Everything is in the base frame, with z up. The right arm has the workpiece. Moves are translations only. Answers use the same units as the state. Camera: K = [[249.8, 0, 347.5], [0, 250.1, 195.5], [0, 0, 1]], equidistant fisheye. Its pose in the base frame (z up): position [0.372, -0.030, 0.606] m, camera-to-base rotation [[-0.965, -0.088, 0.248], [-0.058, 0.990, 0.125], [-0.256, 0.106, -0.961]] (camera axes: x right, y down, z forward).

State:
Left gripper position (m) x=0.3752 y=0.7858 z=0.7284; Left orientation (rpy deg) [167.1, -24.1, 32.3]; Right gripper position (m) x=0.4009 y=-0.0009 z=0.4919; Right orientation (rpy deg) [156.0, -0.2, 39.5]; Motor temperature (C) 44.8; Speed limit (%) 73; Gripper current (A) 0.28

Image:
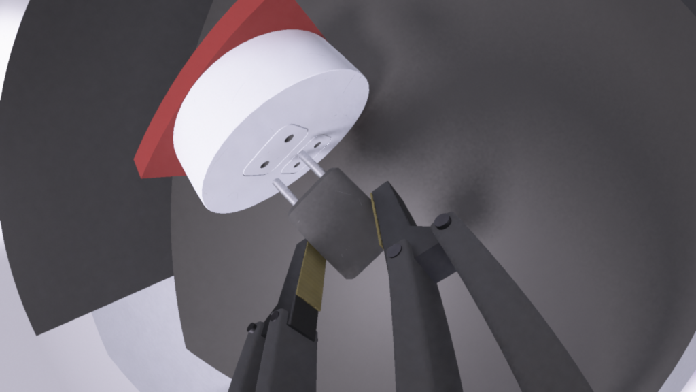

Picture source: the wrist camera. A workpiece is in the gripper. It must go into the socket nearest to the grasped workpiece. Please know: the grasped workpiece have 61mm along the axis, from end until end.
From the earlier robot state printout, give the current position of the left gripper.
x=0.3752 y=0.7858 z=0.7284
